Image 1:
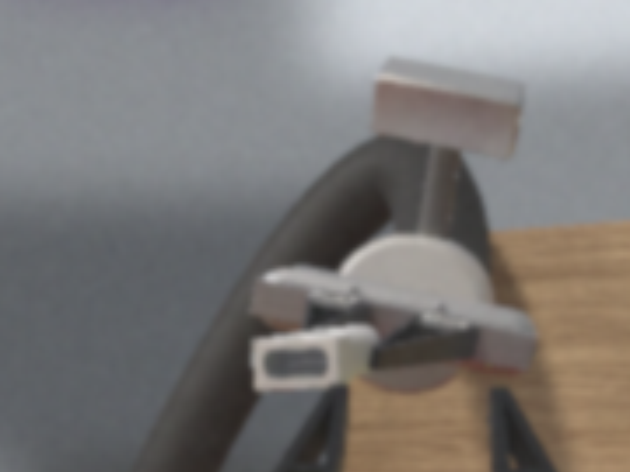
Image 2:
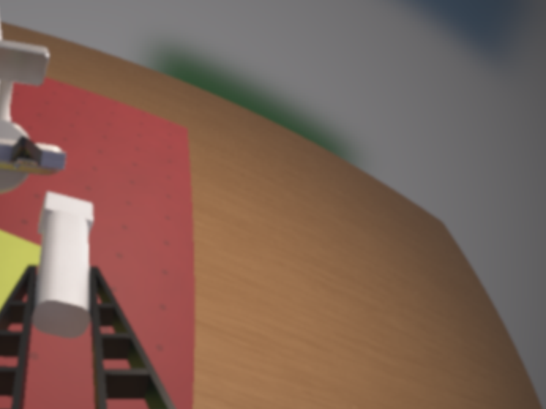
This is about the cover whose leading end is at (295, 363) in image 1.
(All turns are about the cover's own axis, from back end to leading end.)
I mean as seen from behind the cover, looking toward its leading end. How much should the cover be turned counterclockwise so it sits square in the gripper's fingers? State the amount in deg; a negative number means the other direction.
15
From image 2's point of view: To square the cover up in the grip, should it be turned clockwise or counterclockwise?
counterclockwise
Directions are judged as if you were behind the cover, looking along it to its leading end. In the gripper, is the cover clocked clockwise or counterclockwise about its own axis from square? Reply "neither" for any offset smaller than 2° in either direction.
clockwise
